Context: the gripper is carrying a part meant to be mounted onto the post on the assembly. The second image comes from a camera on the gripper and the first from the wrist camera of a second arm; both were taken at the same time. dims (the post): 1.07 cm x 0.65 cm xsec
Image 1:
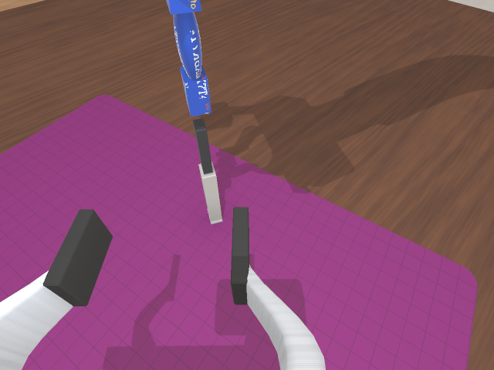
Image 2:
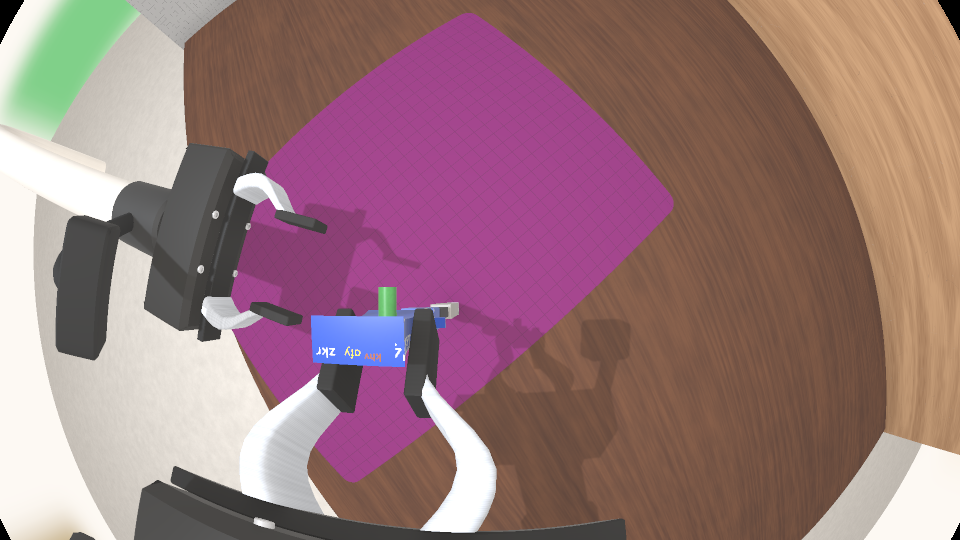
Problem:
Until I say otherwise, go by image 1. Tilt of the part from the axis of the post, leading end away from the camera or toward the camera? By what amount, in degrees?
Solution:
0°
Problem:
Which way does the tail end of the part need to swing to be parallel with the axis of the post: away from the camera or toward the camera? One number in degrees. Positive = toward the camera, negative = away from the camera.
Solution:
0
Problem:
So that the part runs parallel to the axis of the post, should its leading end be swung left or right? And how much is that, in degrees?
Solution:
0°
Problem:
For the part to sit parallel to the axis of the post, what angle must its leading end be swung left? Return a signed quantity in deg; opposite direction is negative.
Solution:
0
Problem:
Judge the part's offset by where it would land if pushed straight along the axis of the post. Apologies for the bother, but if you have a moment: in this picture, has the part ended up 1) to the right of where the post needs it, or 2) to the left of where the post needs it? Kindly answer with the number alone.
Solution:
1
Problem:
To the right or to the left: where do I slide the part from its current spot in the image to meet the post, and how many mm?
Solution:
To the left, 1.3 mm
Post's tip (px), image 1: (199, 122)
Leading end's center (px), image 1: (198, 106)
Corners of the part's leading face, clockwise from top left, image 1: (186, 100), (206, 97), (211, 113), (191, 117)
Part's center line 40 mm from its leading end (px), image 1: (186, 30)
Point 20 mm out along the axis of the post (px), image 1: (194, 93)
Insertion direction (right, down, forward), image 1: [0.00, 0.61, 0.79]
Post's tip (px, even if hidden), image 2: (430, 314)
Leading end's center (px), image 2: (424, 318)
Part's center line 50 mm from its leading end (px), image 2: (401, 325)
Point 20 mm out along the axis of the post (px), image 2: (424, 316)
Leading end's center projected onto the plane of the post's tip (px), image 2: (428, 316)
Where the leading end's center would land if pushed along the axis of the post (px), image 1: (201, 123)
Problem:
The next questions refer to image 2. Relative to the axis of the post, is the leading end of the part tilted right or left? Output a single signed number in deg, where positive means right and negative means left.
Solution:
0
